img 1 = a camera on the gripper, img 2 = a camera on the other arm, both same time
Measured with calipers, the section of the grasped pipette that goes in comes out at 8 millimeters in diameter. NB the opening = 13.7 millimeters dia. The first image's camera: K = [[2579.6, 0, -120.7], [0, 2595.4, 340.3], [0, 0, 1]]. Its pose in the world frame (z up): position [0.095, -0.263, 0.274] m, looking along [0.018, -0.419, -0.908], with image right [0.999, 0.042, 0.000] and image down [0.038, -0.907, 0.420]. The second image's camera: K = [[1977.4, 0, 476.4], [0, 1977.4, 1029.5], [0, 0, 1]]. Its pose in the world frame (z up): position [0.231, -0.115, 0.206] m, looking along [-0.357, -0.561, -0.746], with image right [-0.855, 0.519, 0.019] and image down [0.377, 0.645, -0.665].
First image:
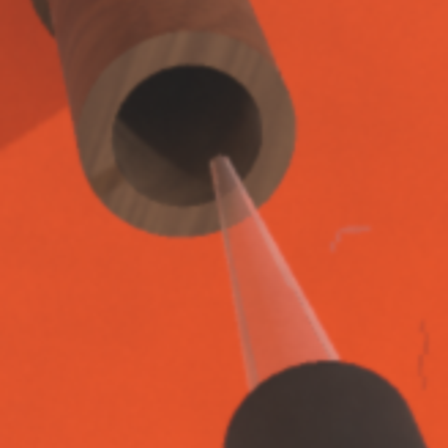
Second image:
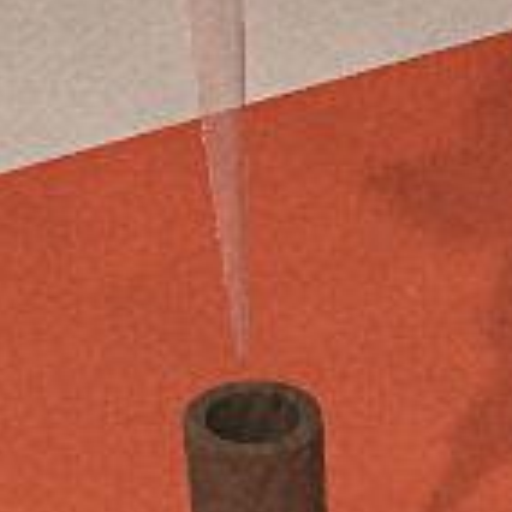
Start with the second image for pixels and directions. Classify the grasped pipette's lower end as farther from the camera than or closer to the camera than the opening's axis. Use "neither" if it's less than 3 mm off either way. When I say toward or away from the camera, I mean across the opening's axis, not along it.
neither
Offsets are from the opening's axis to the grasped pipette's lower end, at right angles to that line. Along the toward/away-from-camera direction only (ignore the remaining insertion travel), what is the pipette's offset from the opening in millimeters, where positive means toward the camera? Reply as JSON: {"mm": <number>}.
{"mm": 2}
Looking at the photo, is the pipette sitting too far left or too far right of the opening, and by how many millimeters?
Too far left, 1 mm
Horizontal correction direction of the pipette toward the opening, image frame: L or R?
R
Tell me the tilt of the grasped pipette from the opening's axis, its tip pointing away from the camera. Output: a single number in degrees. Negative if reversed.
0
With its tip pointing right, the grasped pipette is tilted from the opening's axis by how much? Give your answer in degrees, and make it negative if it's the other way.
0
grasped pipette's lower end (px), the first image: (220, 164)
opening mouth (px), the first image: (186, 136)
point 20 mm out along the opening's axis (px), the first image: (212, 220)
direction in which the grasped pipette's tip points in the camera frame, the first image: [-0.01, -0.42, 0.91]
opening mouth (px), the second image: (252, 416)
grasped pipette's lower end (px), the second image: (242, 353)
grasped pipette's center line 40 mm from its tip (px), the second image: (217, 48)
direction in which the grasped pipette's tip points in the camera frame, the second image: [-0.01, 0.66, 0.75]
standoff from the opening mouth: 11 mm
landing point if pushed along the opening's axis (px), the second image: (248, 425)
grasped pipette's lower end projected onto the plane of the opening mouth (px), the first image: (205, 120)
